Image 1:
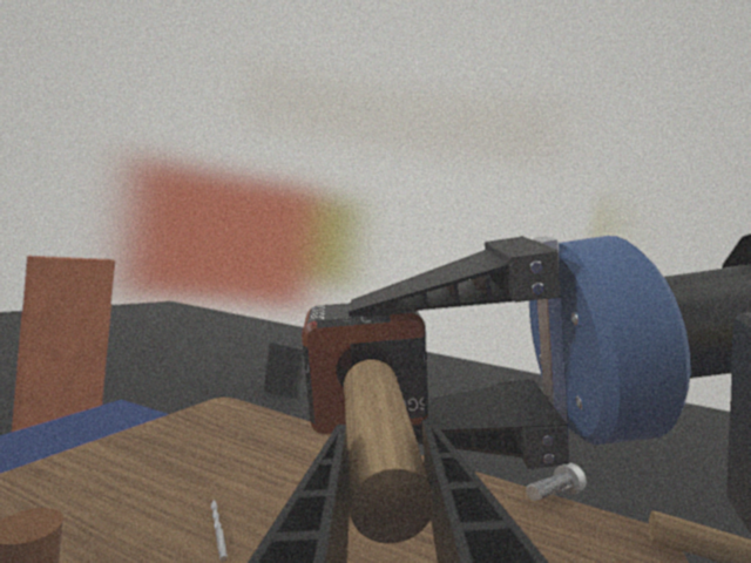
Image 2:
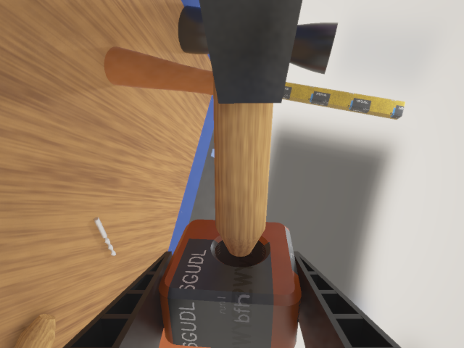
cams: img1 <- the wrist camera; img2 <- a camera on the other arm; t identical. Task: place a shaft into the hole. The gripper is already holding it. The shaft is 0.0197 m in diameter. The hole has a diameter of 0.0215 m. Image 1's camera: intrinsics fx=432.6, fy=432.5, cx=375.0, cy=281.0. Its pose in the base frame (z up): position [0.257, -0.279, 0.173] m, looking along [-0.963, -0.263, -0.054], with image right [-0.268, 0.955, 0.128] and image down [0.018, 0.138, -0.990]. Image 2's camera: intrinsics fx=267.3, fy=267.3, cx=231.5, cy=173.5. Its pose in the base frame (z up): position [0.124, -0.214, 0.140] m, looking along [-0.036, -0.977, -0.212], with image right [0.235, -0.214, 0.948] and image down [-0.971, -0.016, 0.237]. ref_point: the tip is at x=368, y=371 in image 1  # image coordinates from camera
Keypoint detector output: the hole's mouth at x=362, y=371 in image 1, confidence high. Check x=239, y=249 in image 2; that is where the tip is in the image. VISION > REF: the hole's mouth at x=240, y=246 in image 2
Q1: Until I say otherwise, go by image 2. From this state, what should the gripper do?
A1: Shift the shaft 2.3 mm away from the camera. Then slide it straight in.
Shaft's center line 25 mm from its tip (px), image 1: x=373, y=401
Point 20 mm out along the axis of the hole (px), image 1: x=365, y=395
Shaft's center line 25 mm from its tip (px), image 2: x=241, y=194
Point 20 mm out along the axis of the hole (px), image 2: x=240, y=204
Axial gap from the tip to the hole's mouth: 0.5 mm
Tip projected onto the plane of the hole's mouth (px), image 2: x=239, y=250
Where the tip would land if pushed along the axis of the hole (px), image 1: x=368, y=371
